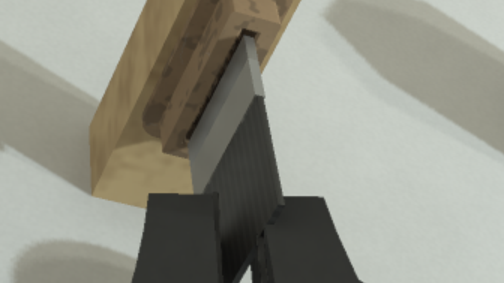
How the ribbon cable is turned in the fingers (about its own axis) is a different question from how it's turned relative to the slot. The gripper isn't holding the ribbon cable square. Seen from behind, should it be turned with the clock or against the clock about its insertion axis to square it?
It should be turned against the clock.
